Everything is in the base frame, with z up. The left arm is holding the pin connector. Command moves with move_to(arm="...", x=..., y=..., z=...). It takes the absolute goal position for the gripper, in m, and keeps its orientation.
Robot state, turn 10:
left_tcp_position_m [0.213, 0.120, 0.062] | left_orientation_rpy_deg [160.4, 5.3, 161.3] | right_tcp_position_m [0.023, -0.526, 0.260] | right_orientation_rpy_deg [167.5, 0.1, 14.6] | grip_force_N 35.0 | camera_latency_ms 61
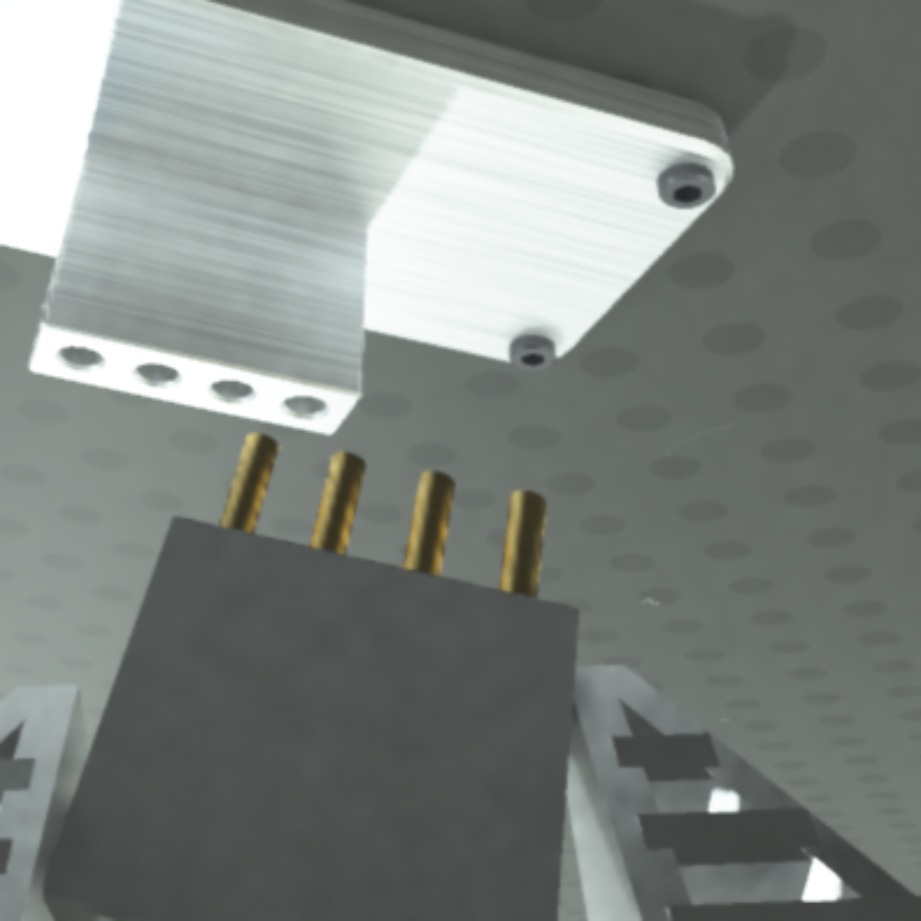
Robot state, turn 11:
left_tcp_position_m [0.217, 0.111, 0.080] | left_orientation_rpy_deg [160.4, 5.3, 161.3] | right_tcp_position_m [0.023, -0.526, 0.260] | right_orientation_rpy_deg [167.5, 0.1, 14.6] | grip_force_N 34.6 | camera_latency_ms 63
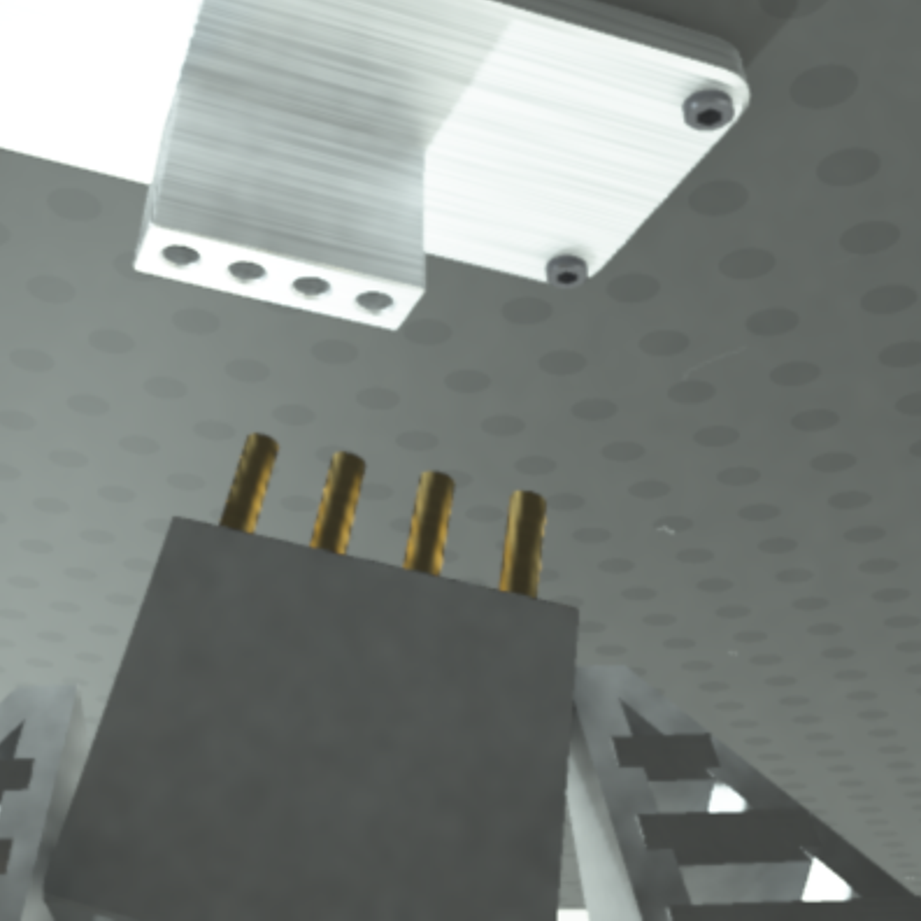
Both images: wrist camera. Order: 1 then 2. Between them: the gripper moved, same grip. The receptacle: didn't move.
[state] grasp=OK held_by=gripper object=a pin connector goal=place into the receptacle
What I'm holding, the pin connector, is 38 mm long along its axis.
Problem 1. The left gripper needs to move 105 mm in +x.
move_to(arm="left", x=0.322, y=0.111, z=0.080)
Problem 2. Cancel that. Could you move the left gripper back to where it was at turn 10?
move_to(arm="left", x=0.213, y=0.120, z=0.062)
